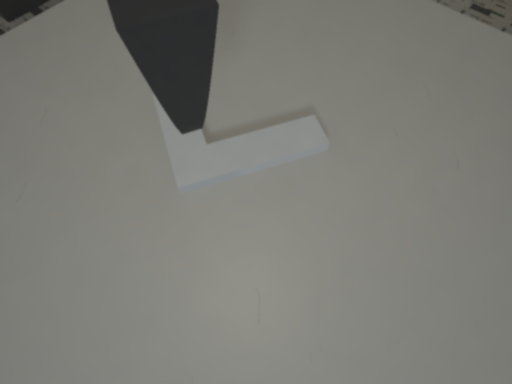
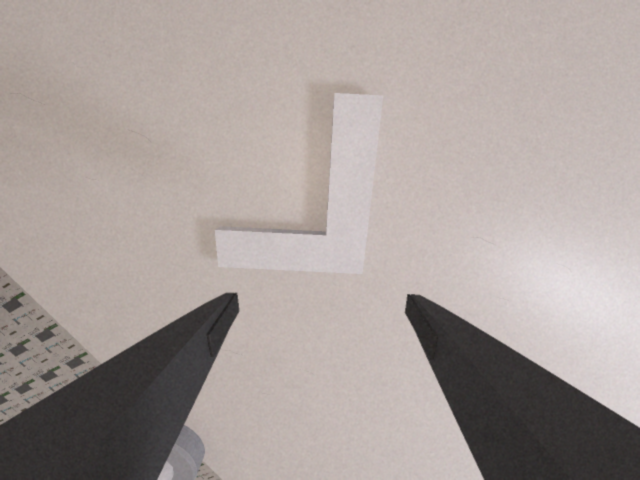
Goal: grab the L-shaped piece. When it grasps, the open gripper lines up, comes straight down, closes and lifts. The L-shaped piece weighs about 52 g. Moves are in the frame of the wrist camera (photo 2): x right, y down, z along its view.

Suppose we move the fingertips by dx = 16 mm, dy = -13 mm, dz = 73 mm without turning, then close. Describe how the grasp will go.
A finger hits the L-shaped piece on the way in.

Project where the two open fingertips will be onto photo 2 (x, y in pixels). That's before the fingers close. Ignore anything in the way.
(292, 258) and (391, 259)

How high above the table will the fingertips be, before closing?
4 mm
